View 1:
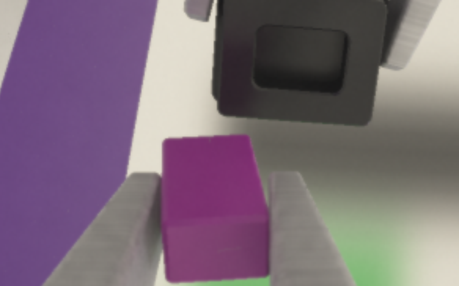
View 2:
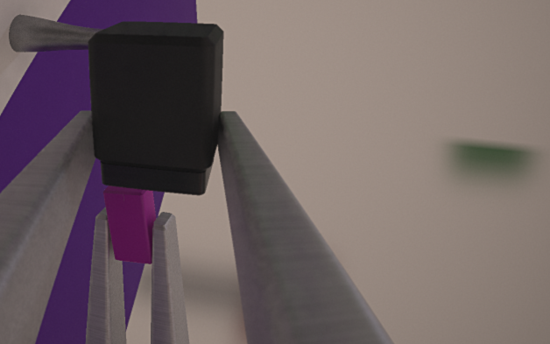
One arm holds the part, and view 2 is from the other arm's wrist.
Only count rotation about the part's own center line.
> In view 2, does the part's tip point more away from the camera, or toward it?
Toward
